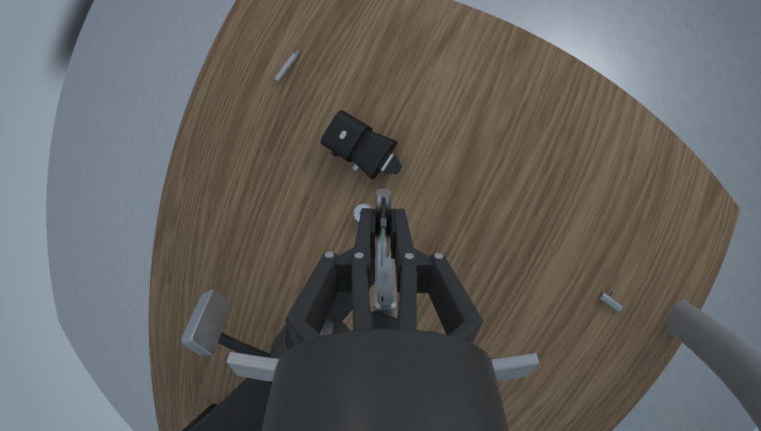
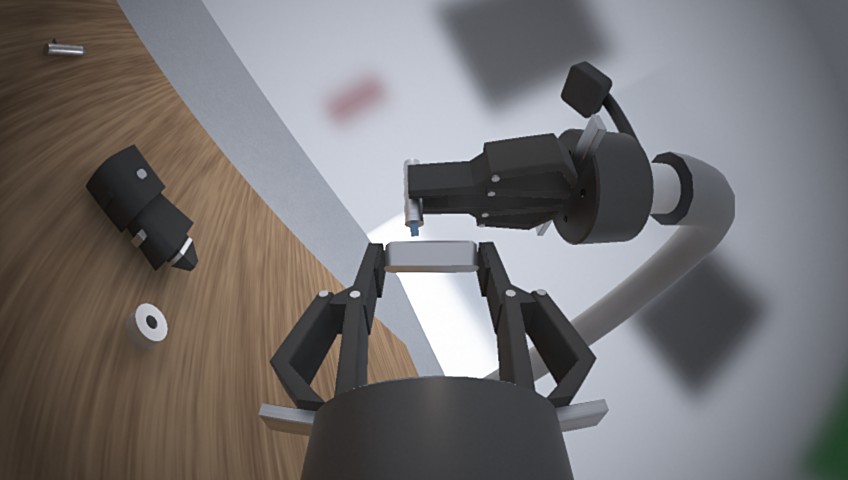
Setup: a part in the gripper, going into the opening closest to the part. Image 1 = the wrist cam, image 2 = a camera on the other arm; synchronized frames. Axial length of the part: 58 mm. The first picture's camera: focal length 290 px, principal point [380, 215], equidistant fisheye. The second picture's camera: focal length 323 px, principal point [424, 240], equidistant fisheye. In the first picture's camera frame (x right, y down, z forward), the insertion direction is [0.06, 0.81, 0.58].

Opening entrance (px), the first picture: [381, 263]
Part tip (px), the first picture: [382, 262]
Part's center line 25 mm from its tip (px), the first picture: [382, 235]
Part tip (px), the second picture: [414, 236]
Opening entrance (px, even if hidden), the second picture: [407, 242]
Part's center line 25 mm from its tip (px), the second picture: [413, 201]
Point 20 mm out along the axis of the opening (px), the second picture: [408, 212]
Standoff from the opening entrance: 4 mm
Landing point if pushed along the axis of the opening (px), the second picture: [414, 242]
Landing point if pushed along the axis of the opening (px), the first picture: [382, 266]
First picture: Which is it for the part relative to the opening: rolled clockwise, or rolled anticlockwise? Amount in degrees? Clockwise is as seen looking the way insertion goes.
Hard to tell from this view: somewhere between 30.0° clockwise and 4.0° anticlockwise. A closer look or another angle would help.
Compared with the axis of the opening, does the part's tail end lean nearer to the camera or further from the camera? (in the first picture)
Further
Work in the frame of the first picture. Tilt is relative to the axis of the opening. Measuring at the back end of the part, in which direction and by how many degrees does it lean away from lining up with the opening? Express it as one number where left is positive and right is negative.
-4.2°
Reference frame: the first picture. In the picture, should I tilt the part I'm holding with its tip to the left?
No
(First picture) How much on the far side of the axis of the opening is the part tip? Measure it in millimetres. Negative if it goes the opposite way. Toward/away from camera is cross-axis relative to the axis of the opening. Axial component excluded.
-4
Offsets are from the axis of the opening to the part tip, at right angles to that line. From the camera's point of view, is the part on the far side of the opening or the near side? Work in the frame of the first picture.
The near side
